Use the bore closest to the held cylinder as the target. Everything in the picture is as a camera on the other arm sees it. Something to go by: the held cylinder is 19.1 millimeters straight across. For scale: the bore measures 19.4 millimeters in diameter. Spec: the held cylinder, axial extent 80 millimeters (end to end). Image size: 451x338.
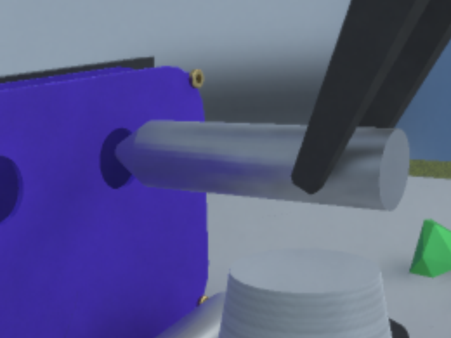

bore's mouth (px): (120, 158)
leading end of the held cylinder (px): (120, 151)
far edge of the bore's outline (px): (140, 160)
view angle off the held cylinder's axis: 53°
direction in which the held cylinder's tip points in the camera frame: [-0.75, -0.13, 0.65]
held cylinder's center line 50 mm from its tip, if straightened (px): (269, 162)
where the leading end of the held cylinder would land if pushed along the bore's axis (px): (99, 150)
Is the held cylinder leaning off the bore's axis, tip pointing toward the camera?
yes
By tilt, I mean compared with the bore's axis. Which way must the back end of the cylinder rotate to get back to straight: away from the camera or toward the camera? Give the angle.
Toward the camera, 4°
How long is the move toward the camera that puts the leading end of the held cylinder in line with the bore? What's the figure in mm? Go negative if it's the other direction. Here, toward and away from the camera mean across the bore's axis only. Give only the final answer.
-9.9
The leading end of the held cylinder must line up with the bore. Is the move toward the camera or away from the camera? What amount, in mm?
away, 9.9 mm
